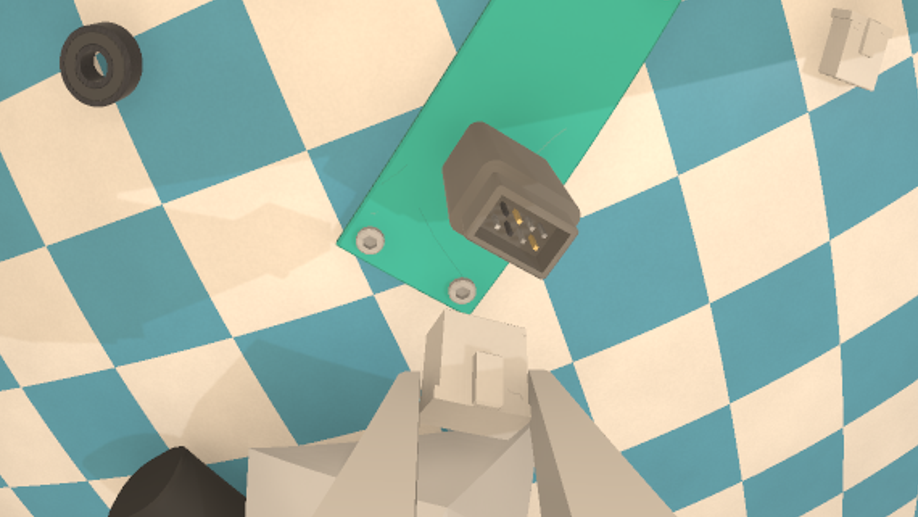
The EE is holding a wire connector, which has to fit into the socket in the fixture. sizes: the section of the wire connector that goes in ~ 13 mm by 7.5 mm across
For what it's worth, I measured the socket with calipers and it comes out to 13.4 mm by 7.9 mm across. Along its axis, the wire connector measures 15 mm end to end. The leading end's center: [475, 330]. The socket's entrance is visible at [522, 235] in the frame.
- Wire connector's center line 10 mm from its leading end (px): [474, 387]
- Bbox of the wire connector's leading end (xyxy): [426, 306, 526, 351]
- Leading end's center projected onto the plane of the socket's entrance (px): [471, 303]
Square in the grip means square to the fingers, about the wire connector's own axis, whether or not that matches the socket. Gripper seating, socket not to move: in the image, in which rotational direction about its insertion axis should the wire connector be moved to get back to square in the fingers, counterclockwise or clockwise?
Counterclockwise
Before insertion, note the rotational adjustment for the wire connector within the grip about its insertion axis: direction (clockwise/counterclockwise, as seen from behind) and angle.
Counterclockwise, 20°
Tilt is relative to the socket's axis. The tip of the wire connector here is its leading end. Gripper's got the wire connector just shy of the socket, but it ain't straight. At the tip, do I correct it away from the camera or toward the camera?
Away
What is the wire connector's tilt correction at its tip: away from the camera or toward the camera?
The tip needs 22° away from the camera.
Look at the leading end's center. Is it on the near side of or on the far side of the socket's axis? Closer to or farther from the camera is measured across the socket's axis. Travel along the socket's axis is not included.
Far side
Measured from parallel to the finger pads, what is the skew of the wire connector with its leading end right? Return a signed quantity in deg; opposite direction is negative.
3
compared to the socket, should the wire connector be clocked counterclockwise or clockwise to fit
clockwise
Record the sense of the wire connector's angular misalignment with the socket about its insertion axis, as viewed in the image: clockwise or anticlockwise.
anticlockwise
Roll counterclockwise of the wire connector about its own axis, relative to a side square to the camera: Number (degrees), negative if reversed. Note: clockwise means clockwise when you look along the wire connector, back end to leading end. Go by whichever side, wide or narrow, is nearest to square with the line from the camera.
-23
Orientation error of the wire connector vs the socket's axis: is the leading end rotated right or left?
Right
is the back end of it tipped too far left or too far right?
left
